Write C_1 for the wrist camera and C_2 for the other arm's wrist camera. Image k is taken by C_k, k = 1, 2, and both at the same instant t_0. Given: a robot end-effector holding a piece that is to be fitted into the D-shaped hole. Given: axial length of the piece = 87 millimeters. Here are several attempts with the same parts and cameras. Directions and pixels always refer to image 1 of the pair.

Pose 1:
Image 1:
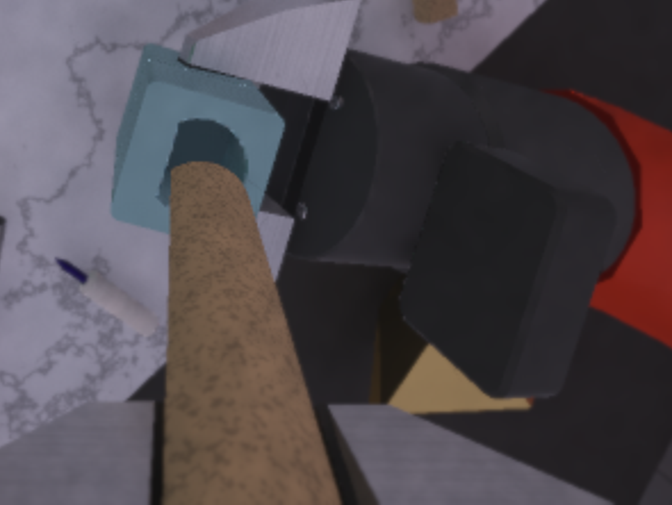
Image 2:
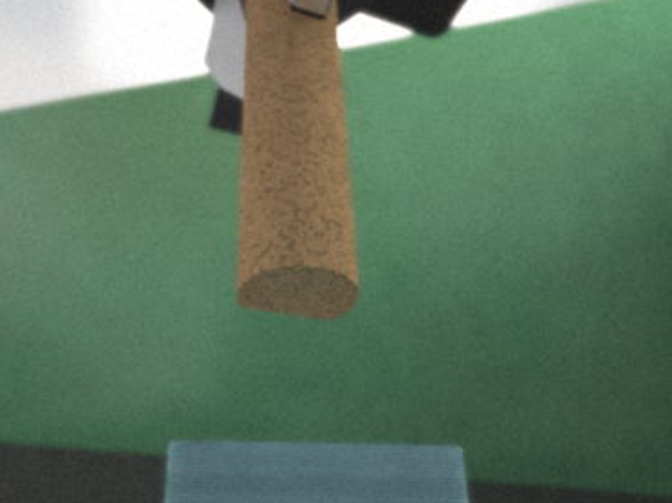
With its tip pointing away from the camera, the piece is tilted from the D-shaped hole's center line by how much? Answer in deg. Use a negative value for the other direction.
+2
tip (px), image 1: (199, 212)
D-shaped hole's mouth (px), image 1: (198, 167)

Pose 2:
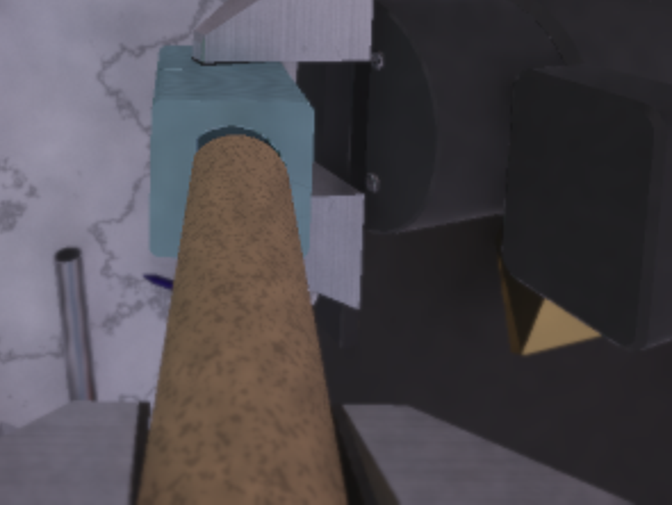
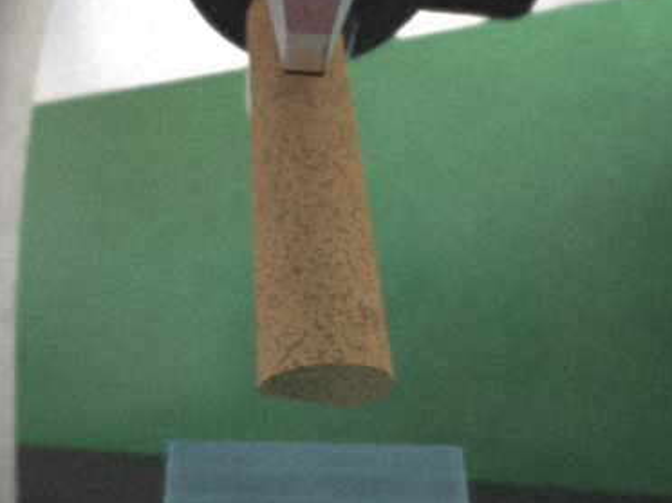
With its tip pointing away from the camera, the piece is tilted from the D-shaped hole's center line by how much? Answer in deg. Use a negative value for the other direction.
-1
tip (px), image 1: (237, 185)
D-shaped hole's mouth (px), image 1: (231, 180)
